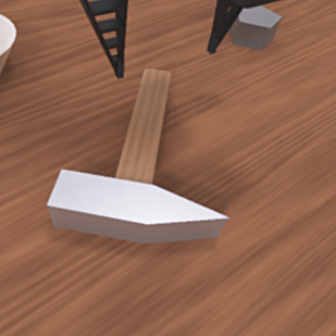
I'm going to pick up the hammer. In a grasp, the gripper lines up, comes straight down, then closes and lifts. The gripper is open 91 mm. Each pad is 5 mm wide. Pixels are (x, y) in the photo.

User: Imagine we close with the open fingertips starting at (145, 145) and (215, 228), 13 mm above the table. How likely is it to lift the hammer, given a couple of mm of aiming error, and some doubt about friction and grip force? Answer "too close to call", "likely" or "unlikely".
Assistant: unlikely
